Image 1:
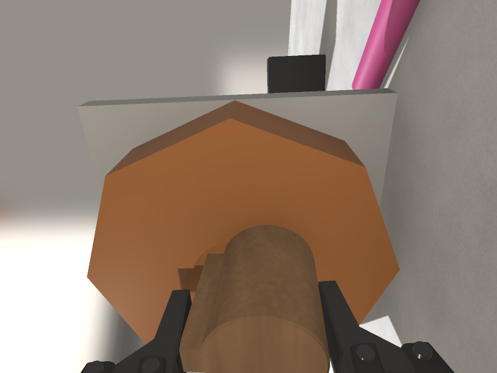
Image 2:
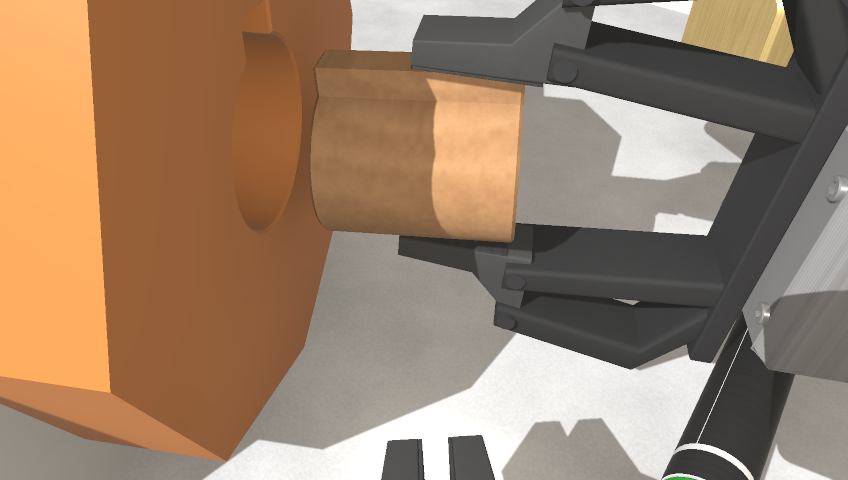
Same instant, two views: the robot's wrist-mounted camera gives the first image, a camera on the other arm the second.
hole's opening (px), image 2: (271, 135)
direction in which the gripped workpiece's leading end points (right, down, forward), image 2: [-0.99, -0.07, 0.13]
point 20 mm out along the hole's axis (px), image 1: (236, 314)
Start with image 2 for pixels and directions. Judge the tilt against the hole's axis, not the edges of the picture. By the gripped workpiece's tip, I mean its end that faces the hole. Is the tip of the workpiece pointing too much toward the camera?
No
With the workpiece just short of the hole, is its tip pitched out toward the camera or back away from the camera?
Back away from the camera
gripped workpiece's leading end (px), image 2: (330, 154)
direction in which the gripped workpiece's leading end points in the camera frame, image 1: [0.08, -0.44, 0.90]
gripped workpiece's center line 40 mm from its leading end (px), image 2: (494, 162)
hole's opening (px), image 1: (238, 279)
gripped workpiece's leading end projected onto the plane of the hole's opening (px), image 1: (267, 250)
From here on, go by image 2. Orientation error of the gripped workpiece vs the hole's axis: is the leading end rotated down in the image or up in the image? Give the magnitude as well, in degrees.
down, 3 degrees
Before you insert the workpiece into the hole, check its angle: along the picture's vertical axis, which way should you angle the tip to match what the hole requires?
Up
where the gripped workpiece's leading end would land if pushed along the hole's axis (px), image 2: (299, 150)
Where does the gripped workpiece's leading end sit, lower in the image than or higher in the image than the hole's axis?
lower
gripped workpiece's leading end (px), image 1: (268, 262)
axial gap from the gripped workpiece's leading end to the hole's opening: 8.0 mm
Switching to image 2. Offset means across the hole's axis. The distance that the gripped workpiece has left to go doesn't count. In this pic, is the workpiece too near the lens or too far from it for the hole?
Too far
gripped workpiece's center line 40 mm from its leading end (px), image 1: (264, 348)
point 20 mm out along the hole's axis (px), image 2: (363, 145)
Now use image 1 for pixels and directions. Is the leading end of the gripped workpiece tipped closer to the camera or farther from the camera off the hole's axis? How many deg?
0 degrees
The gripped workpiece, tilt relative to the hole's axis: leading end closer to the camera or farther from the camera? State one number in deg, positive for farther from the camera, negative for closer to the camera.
0
